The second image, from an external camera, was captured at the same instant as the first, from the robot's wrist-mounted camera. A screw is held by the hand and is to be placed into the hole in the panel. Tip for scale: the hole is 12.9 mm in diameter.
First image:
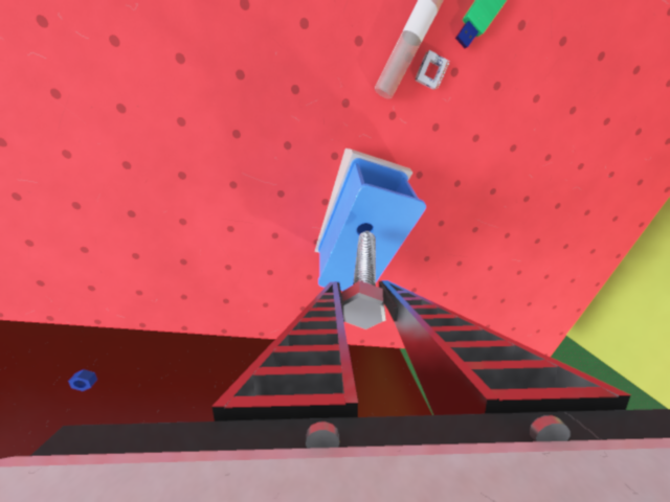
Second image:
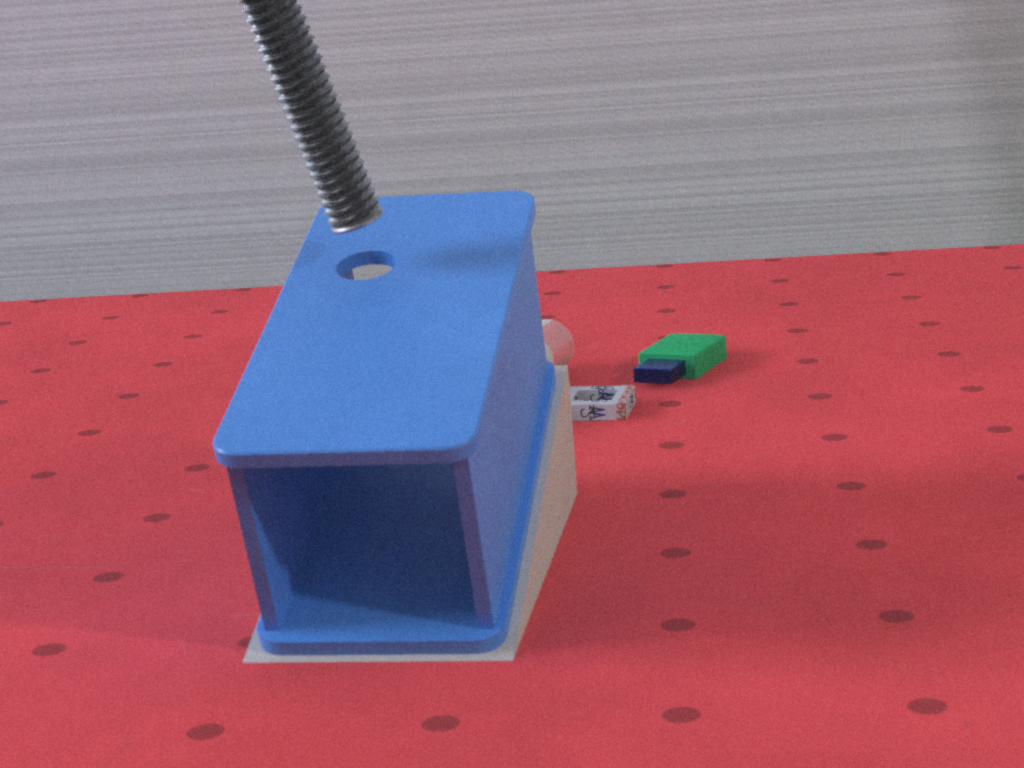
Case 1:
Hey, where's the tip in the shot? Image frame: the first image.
(367, 238)
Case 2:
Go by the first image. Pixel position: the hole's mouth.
(365, 230)
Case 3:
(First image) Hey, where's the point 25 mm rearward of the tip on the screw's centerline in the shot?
(366, 257)
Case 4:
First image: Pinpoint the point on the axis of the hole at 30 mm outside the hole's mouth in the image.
(371, 258)
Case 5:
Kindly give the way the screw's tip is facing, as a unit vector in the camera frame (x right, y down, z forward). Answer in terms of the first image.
[0.17, -0.48, 0.86]
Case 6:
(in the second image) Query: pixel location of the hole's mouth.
(365, 265)
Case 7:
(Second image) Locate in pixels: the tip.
(358, 222)
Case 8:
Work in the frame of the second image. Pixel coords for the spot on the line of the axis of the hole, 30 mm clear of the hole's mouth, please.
(343, 135)
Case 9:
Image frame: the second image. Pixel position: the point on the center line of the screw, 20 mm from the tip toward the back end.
(322, 134)
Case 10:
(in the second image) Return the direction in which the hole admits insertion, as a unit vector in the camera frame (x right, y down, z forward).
[0.11, 0.84, 0.52]
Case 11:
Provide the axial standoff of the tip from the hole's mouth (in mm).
10.1
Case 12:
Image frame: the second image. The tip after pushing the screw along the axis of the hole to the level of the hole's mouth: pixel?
(365, 265)
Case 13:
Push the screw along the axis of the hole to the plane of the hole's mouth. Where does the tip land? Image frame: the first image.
(365, 230)
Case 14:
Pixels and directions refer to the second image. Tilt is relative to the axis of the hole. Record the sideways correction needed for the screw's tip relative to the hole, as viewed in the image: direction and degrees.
Left, 11.6°
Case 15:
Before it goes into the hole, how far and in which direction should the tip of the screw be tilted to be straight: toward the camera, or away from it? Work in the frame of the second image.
11.4° away from the camera
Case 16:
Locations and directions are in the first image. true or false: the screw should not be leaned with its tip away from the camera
true
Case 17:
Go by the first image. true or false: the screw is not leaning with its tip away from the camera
false
